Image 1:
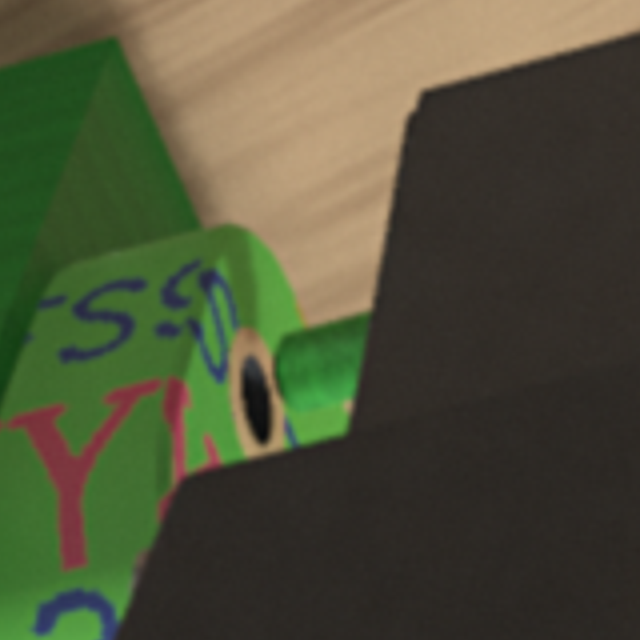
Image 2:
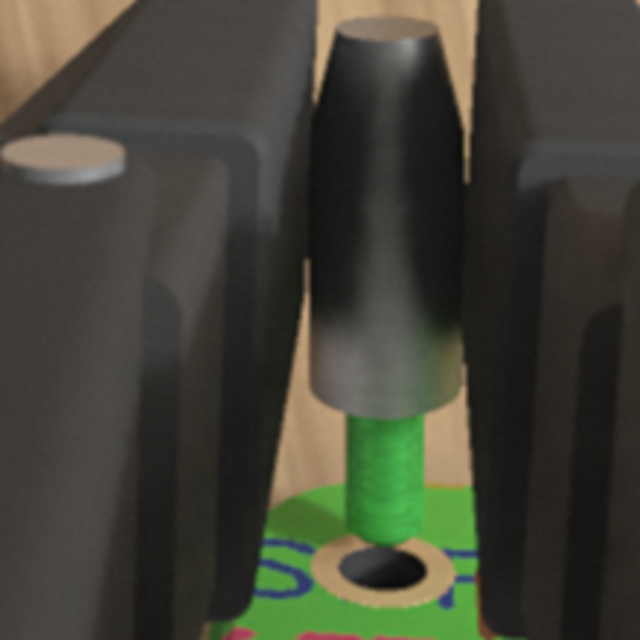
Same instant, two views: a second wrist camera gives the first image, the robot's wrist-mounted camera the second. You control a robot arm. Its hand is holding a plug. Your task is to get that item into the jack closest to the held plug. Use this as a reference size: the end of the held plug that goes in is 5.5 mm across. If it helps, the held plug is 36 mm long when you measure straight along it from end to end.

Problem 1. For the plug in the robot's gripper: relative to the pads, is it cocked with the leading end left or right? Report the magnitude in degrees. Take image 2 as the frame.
Right, 2 deg
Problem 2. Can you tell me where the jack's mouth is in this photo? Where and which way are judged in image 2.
[382, 568]
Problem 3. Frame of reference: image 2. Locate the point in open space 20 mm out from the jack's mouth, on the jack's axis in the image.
[397, 288]
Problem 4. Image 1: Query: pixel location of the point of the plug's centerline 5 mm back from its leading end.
[348, 358]
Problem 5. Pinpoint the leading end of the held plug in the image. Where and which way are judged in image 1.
[283, 376]
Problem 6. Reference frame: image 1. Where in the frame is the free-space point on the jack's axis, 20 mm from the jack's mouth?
[526, 330]
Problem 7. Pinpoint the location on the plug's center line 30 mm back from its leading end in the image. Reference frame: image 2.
[386, 113]
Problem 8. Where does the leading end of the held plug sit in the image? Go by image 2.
[384, 532]
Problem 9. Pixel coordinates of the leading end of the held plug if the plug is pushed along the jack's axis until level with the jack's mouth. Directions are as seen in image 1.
[260, 382]
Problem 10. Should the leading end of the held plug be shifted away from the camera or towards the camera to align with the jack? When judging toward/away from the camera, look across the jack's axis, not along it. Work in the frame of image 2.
Towards
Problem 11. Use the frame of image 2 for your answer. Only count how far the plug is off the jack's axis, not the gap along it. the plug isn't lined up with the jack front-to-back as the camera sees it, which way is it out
back, away from the camera
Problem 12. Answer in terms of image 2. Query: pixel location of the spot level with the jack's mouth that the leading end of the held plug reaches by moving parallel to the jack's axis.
[383, 555]
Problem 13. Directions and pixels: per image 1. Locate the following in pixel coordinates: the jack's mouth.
[256, 400]
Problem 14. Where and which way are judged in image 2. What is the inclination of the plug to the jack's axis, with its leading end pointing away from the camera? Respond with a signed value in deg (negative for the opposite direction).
2
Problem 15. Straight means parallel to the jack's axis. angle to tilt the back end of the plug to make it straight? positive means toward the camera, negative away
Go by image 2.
-2°
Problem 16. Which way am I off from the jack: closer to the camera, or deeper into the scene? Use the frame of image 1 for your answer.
Deeper into the scene.
